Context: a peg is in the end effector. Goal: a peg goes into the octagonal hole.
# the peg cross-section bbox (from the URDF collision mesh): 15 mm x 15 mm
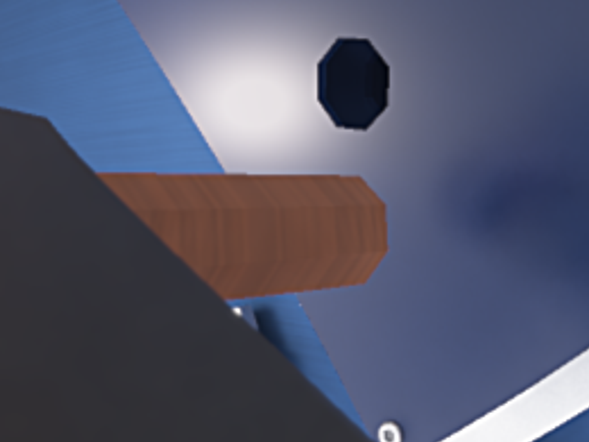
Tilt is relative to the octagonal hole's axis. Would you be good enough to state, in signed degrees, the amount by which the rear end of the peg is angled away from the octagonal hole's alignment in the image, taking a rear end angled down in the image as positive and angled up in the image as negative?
-6°
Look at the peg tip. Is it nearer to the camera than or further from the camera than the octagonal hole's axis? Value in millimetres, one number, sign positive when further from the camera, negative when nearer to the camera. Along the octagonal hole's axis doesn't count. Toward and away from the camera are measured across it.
-10.0
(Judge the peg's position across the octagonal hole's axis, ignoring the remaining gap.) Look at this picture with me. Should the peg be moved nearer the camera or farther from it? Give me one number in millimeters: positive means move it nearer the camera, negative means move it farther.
-10.0 mm
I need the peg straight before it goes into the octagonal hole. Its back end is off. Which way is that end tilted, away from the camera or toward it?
Away from the camera.
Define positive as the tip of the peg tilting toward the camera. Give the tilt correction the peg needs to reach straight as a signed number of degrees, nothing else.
-4
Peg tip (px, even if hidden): x=350, y=230
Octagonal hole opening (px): x=352, y=83
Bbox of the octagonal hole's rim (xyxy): [317, 37, 389, 130]
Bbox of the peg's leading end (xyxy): [316, 182, 386, 277]
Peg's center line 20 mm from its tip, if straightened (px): x=258, y=252
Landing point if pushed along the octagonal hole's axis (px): x=416, y=214
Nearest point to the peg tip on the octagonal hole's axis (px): x=281, y=85
